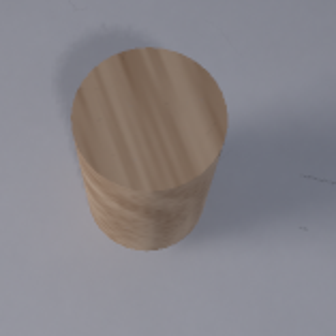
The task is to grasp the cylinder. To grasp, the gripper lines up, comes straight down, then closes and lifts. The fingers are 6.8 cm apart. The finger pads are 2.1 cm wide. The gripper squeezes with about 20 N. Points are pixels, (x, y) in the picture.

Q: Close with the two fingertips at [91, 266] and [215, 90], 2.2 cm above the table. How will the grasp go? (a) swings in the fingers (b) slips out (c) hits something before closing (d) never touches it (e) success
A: e
